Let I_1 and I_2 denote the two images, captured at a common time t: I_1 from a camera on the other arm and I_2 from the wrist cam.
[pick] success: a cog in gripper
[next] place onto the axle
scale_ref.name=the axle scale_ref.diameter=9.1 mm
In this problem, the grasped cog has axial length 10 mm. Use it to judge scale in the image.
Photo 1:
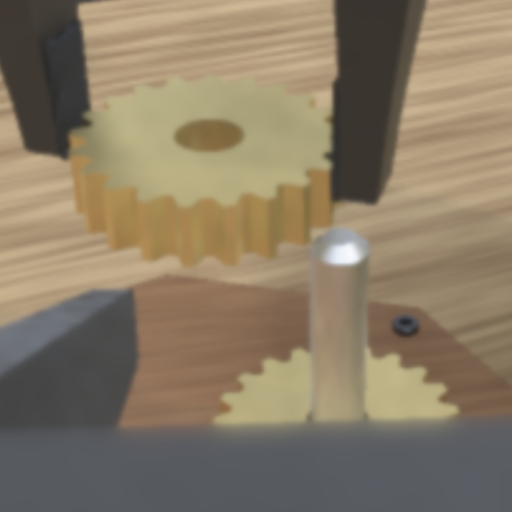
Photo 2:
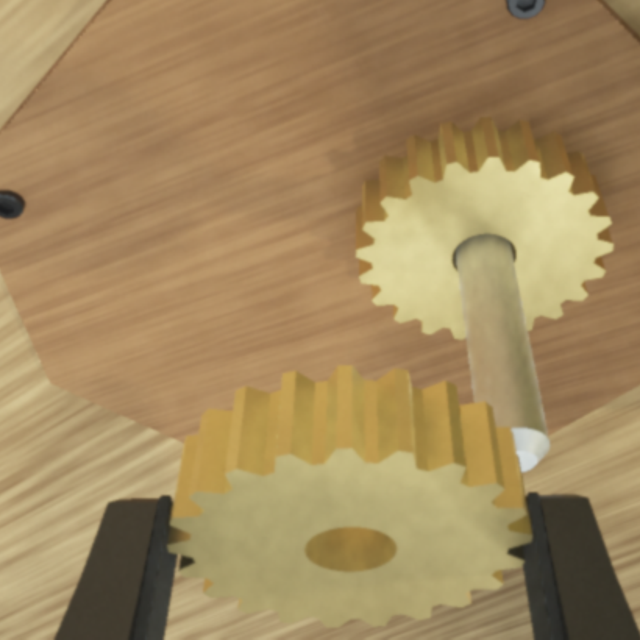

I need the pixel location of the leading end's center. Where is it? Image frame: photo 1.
(212, 192)

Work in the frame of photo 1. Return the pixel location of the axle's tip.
(340, 236)

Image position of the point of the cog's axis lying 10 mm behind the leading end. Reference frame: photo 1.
(209, 136)

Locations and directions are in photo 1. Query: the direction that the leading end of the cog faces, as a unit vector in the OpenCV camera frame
[-0.04, 0.84, 0.55]

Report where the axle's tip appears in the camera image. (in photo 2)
(517, 462)

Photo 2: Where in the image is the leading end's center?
(351, 469)

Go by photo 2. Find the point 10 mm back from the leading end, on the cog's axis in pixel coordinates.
(350, 548)

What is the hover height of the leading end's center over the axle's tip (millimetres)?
2.5

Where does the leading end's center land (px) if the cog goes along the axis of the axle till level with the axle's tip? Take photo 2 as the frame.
(351, 451)

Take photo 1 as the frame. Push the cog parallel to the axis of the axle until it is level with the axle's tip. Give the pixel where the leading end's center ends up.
(212, 206)

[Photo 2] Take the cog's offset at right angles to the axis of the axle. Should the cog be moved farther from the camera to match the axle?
Yes

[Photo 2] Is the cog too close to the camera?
Yes.
